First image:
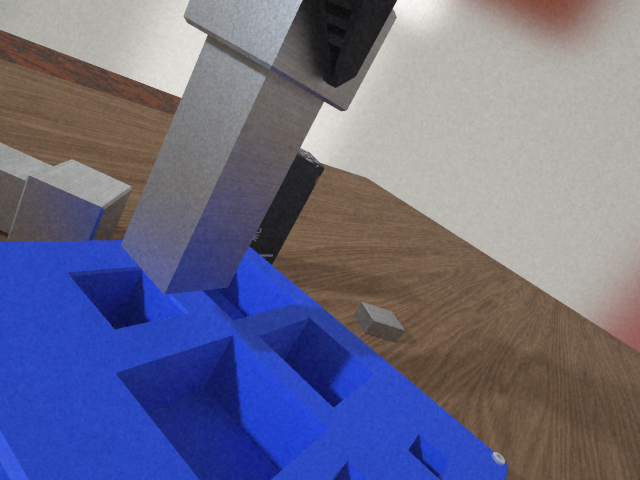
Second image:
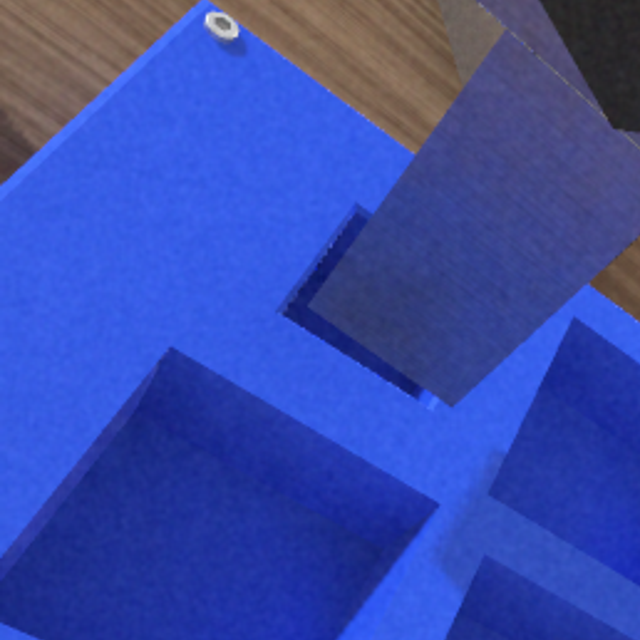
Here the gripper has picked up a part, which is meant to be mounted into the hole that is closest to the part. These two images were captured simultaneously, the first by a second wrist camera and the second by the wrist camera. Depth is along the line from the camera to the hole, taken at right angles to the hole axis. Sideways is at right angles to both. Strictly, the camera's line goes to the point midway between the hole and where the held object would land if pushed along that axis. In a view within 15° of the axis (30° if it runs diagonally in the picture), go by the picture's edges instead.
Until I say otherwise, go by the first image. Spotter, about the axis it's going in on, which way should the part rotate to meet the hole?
Counterclockwise
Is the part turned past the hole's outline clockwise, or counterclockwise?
clockwise
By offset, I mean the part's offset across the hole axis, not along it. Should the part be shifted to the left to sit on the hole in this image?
Yes
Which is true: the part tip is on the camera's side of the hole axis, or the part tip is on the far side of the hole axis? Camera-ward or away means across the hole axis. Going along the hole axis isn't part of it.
Camera's side
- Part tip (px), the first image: [176, 267]
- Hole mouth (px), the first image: [131, 293]
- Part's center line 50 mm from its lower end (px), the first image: [241, 127]
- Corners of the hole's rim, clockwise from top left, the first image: [70, 273], [143, 267], [186, 312], [116, 327]
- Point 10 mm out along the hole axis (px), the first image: [141, 270]
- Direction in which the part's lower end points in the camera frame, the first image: [-0.48, 0.83, 0.28]
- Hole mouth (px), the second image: [393, 305]
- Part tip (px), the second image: [420, 306]
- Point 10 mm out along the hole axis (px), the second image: [415, 279]
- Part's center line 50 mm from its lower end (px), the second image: [577, 127]
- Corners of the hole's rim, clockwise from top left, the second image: [358, 208], [488, 300], [429, 404], [282, 311]
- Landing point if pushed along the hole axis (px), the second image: [376, 356]
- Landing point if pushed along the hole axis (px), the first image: [154, 313]
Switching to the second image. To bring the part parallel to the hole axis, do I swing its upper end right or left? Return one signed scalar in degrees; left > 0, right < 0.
0
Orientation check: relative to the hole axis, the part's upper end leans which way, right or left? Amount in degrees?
0°
